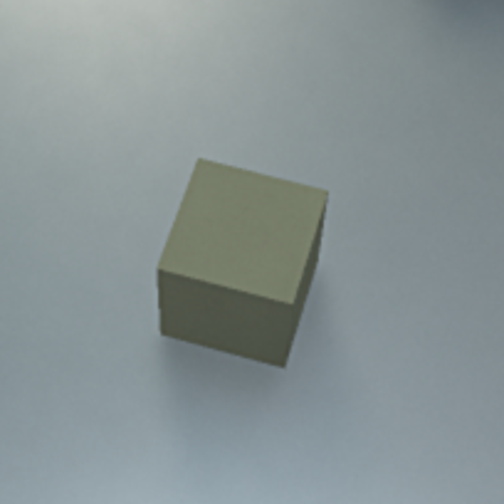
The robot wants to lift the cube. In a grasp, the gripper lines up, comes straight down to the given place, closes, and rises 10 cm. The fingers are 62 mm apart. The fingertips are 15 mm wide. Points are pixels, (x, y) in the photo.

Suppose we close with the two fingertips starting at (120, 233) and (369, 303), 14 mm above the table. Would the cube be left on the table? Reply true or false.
false
